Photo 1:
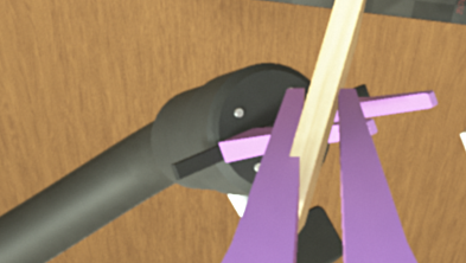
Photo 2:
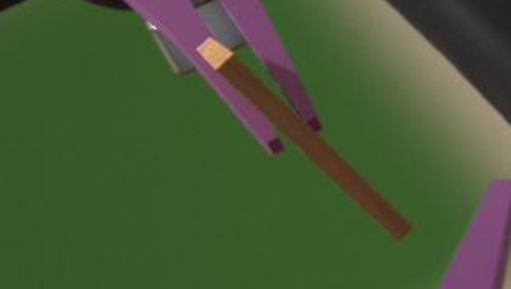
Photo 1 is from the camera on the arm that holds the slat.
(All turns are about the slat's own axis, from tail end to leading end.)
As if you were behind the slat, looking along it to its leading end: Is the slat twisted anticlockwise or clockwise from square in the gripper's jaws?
clockwise
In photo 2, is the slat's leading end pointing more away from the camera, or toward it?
toward
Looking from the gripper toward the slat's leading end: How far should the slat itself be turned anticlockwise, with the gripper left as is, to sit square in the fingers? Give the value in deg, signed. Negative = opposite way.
16.2
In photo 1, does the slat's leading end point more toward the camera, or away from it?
away
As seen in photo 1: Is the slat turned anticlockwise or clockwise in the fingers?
clockwise
